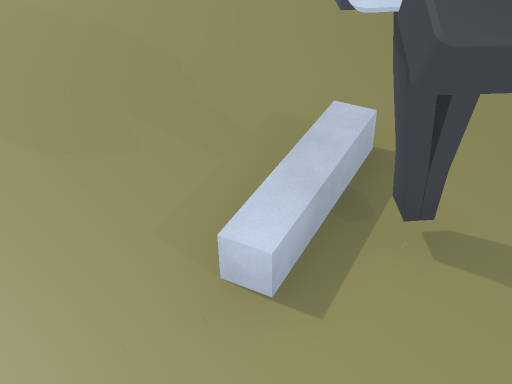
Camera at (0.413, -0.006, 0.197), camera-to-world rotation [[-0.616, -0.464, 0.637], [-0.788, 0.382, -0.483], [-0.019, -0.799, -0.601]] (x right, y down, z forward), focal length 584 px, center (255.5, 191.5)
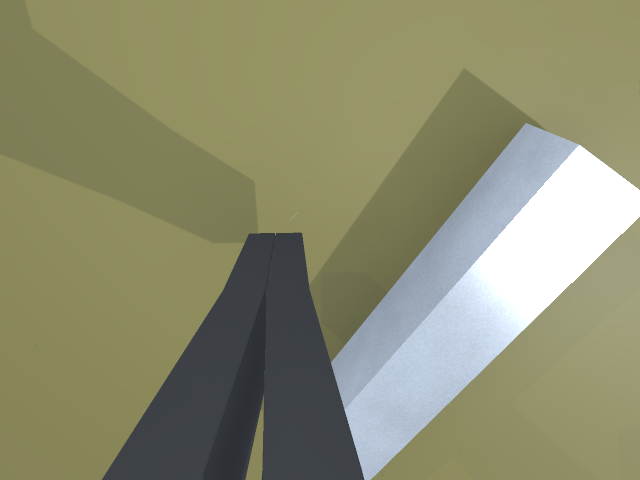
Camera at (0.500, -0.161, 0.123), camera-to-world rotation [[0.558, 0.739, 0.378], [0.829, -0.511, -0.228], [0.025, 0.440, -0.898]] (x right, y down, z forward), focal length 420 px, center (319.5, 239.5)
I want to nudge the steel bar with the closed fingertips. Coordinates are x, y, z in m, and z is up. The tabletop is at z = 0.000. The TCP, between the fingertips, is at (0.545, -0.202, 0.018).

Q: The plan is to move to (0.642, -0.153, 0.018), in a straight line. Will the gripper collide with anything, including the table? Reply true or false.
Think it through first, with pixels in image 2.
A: Path of the gripper's tip: (277, 265) to (559, 395)
Height above the table: 0.018 m to 0.018 m
After 0.031 m, a finger hits the steel bar at (396, 352).
Answer: true
